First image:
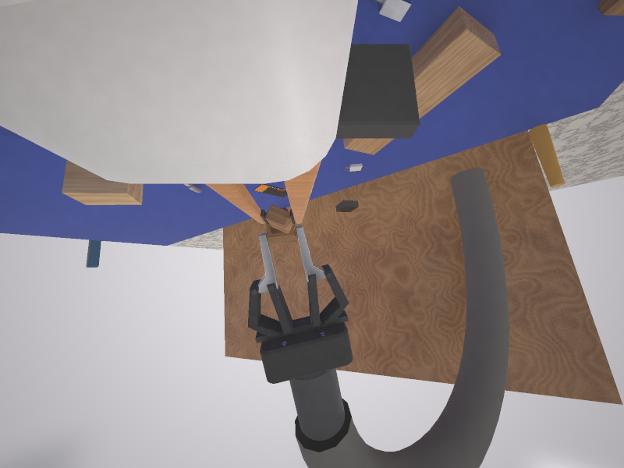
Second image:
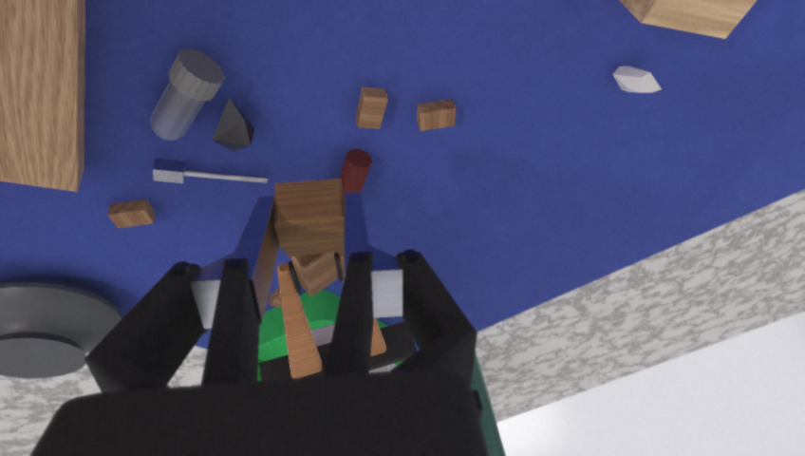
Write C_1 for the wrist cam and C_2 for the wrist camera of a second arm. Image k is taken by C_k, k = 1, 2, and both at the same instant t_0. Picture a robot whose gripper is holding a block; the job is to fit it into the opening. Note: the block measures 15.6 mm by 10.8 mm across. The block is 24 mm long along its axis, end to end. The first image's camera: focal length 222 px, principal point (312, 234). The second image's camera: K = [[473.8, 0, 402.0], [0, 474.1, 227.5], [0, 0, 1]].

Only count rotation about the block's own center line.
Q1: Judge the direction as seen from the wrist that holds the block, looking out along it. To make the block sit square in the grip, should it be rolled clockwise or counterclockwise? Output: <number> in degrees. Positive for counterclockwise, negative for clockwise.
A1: 24
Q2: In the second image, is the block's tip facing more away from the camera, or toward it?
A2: toward
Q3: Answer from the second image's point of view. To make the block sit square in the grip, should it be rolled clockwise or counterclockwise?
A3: clockwise
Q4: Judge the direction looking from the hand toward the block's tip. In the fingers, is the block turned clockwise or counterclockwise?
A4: clockwise
